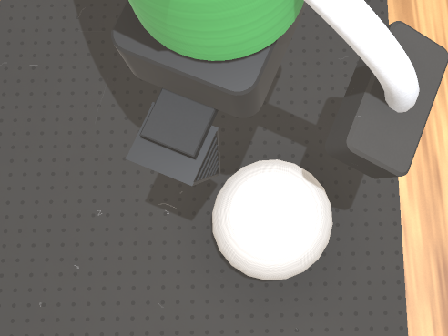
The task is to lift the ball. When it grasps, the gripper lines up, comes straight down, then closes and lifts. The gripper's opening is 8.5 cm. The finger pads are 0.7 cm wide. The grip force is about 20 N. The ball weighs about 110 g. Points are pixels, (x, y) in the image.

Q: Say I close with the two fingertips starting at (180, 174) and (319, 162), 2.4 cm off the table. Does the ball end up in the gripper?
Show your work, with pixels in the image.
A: Way in: clear.
The fingers overlap it by 2.8 cm from their tips.
They meet a corner or a slope.
That's too steep for friction to hold.
Answer: No.
